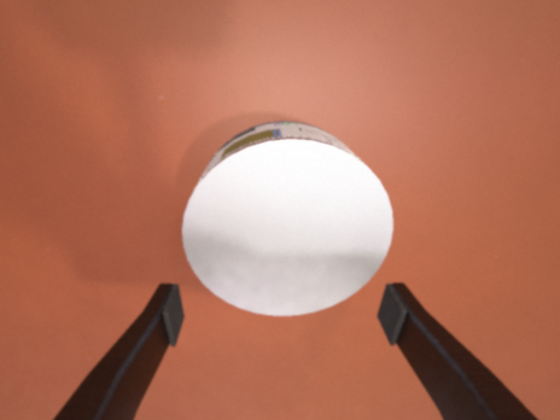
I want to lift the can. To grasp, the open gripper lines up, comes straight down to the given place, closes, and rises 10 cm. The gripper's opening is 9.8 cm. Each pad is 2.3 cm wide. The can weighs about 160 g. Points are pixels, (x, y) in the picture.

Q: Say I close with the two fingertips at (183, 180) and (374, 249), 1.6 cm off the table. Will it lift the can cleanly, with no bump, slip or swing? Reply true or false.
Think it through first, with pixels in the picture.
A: Way in: clear.
The fingers overlap it by 1.9 cm from their tips.
Width at the pads: 8.4 cm
Once gripped, the pads press on it head-on.
Weight: about 160 g
Center of mass: (284, 221), 0.2 cm horizontally from the middle of where it's gripped
The pads can hold that.
Answer: true
